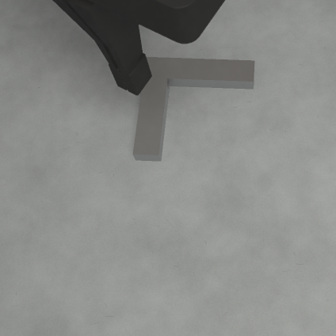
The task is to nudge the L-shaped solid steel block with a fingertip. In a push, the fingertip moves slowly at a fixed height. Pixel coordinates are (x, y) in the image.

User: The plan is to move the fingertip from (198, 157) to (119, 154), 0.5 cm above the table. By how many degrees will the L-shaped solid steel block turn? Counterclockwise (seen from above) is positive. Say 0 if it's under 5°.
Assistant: -27

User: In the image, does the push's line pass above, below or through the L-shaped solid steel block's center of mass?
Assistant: Below it

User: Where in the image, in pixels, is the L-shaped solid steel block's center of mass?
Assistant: (179, 92)

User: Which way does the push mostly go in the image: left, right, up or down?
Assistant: left
